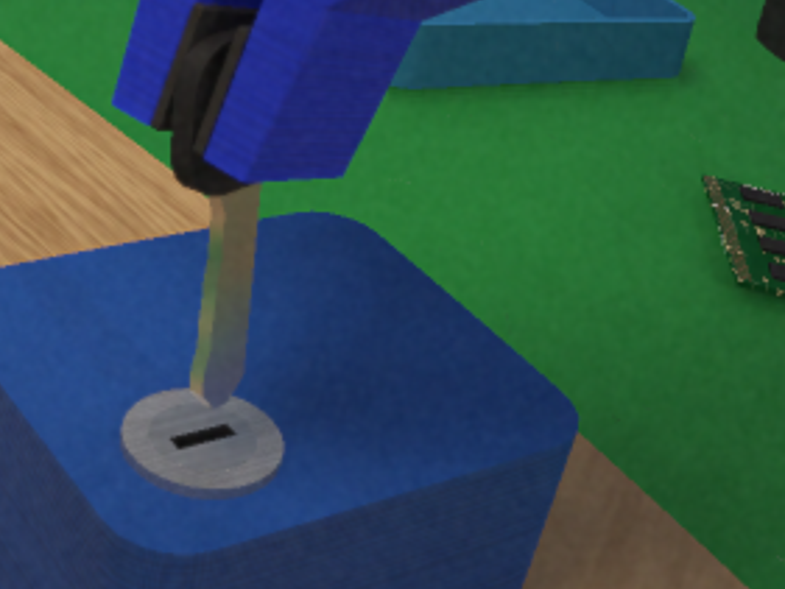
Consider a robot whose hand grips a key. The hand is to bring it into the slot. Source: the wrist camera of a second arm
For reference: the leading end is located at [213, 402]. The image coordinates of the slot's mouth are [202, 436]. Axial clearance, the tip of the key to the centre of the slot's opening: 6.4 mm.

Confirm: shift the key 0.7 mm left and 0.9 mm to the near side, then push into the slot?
Not yet. That move goes the wrong way. Tilt the key's upper end 4° right and 6° to the near side, pivoting on its leading end. Roll it 17° clockwise, as seen from its upper end. Move the key 0.7 mm left and 0.9 mm to the far side. Then slide it straight in.
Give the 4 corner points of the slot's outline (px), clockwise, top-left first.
[168, 438], [226, 423], [236, 434], [178, 450]
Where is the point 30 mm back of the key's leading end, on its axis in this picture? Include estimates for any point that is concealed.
[231, 189]
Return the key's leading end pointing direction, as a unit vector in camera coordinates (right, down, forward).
[-0.06, 0.84, 0.55]
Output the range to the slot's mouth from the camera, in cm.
20.3 cm
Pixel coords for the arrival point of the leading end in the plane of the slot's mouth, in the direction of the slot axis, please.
[207, 441]
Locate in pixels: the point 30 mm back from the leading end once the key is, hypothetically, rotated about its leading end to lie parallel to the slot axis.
[247, 202]
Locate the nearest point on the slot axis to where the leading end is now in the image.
[209, 398]
